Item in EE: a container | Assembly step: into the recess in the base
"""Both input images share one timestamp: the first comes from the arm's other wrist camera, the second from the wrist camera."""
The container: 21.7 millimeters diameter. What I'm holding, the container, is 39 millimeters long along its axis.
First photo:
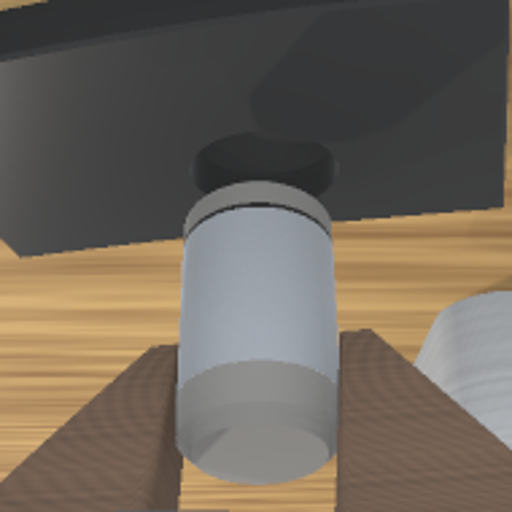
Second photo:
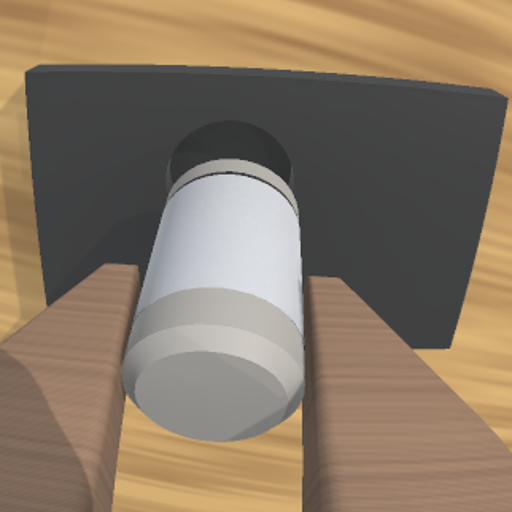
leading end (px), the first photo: (258, 220)
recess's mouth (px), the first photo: (264, 172)
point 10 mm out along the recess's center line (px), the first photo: (264, 229)
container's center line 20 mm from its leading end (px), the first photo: (258, 332)
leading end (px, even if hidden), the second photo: (232, 209)
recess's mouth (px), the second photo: (229, 182)
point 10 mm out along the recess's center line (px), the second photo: (228, 204)
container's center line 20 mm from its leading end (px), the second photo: (223, 291)
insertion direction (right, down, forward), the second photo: [0.04, -0.42, 0.91]
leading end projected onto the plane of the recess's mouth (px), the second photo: (233, 189)
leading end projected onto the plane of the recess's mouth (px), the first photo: (258, 168)

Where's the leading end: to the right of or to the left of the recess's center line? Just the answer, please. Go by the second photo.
right

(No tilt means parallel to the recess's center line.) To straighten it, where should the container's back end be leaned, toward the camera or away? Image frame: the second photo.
It should be leaned toward the camera.

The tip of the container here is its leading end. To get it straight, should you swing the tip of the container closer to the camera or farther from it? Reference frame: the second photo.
farther

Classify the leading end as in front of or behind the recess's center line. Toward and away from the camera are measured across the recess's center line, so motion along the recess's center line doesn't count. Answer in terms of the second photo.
behind

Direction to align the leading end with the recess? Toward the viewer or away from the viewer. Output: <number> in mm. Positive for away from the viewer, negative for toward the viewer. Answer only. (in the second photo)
-1

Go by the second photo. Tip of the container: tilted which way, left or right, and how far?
2.3° to the right

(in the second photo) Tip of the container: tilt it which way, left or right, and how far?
2.3° to the left

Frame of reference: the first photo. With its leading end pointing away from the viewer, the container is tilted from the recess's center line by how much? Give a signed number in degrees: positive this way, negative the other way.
11.2

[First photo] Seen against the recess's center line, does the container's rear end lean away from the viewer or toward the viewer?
toward
